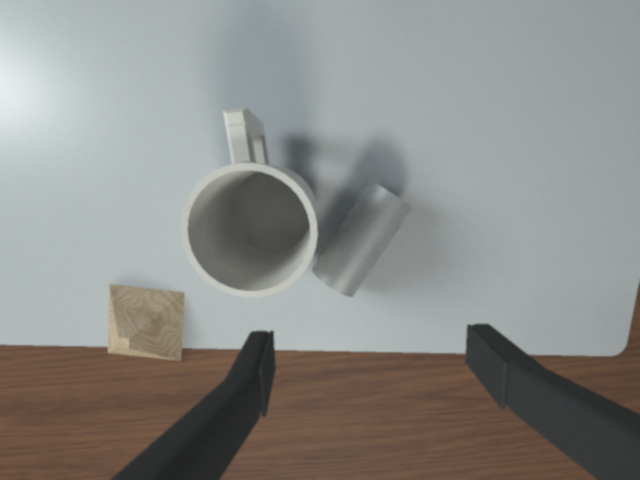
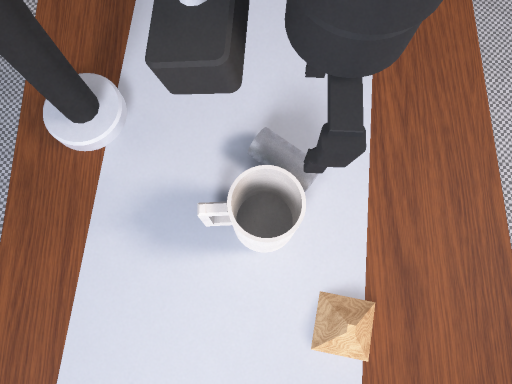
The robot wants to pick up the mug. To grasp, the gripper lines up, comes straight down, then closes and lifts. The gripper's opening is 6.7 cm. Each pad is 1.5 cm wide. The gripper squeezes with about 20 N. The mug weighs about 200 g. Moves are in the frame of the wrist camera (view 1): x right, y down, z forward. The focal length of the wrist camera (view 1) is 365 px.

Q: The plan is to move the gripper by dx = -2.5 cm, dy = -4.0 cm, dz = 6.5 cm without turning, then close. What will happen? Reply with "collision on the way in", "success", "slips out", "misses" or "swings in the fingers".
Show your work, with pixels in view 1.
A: Open fingertips: (242, 236) and (368, 232)
Their height above the table: 8.6 cm
Way in: clear.
The fingers overlap it by 0.9 cm from their tips.
Width at the pads: 0.5 cm
Once gripped, the pads press on it about 5° from head-on.
Weight: about 200 g
Center of mass: (262, 208), 3.4 cm horizontally from the middle of where it's gripped
The pads can hold that.
Answer: success
